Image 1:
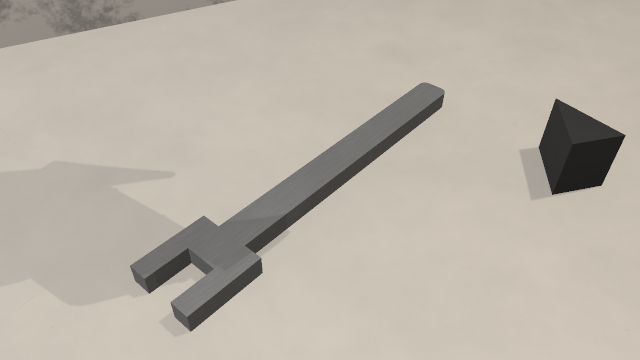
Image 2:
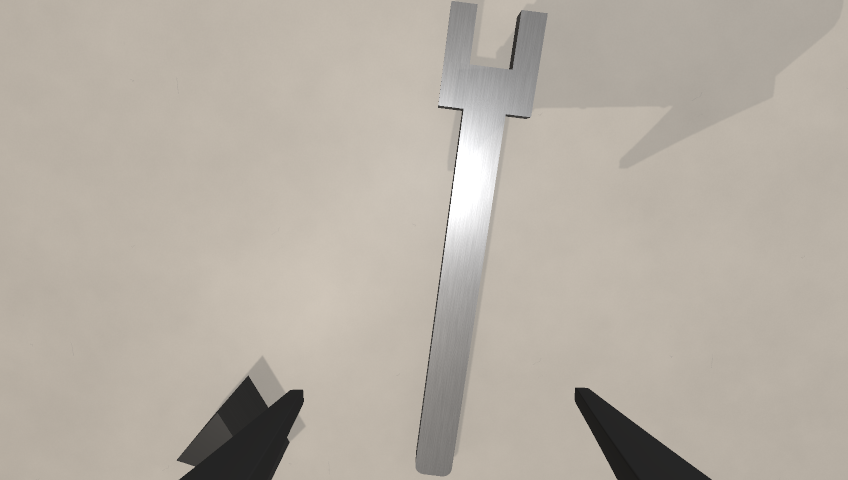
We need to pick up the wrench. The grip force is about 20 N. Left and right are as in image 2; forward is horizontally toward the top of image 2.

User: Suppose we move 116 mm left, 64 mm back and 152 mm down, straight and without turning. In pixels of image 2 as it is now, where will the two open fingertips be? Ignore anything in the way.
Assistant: [191, 365] and [315, 364]

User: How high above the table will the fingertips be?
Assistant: -7 mm

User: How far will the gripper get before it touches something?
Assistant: About 193 mm

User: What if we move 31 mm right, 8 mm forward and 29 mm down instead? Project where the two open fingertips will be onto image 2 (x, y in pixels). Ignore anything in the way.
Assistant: [411, 333] and [639, 331]
